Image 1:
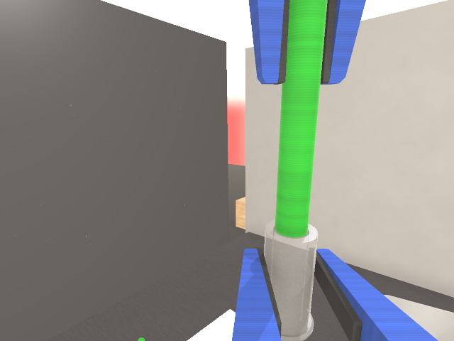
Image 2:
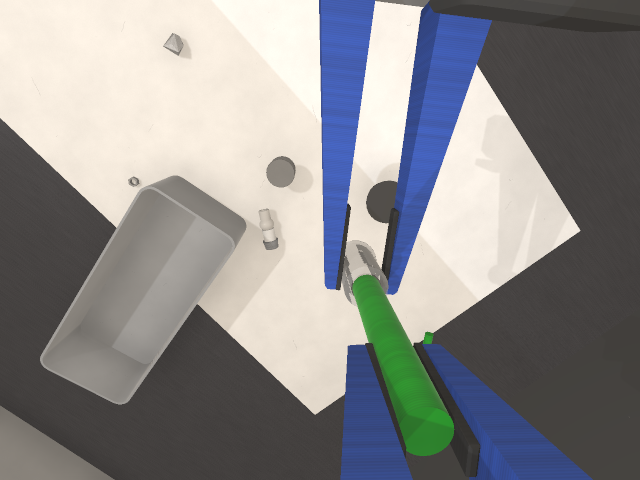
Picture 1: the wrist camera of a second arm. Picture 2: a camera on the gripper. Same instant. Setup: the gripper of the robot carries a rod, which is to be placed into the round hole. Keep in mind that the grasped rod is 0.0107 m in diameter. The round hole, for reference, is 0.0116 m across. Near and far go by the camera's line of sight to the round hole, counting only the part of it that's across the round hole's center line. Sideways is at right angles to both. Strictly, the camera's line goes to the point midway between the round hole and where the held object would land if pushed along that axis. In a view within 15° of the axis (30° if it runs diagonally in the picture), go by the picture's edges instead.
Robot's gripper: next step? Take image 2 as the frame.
It's lined up and straight, so guide it straight in.
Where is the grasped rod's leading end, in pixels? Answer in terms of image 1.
(290, 229)
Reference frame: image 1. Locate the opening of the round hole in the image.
(290, 229)
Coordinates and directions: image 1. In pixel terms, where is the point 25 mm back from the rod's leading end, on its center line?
(295, 155)
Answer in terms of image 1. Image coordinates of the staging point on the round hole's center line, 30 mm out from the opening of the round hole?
(297, 139)
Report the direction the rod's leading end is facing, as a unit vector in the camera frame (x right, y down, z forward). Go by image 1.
[0.00, 0.97, 0.26]
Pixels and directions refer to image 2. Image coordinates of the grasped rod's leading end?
(366, 287)
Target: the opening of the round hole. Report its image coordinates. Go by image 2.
(366, 287)
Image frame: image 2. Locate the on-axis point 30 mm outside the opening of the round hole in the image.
(380, 322)
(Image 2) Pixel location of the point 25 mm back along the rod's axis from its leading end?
(377, 316)
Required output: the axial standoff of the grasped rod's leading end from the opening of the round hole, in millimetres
0.1 mm
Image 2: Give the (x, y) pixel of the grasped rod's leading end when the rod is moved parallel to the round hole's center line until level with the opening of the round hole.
(366, 287)
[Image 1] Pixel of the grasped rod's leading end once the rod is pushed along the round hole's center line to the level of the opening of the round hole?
(290, 229)
